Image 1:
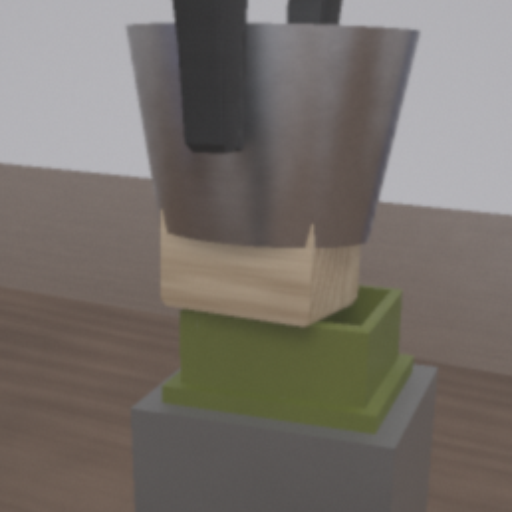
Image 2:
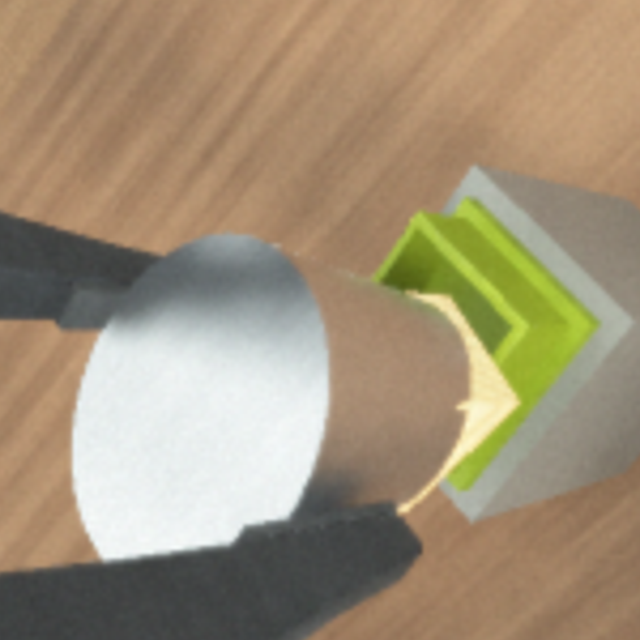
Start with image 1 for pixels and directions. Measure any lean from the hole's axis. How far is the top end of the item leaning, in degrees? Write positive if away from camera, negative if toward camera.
+4°

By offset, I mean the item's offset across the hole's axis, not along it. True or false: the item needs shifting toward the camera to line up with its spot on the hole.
False

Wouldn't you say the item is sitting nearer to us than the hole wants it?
Yes

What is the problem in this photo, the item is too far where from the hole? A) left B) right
A

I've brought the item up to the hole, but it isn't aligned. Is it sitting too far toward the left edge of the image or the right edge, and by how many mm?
The left edge, 4.8 mm
